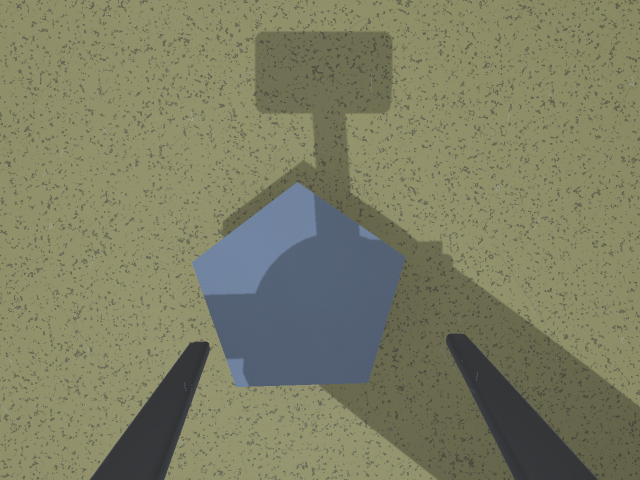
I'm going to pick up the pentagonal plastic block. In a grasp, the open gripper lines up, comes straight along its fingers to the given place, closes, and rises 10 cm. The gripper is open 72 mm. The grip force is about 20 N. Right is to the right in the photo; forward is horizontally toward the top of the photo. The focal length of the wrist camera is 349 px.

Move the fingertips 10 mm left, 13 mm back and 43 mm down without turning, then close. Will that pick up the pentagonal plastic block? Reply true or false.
true

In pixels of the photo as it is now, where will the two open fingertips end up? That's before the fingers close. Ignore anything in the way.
(215, 344) and (383, 339)

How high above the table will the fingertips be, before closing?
18 mm
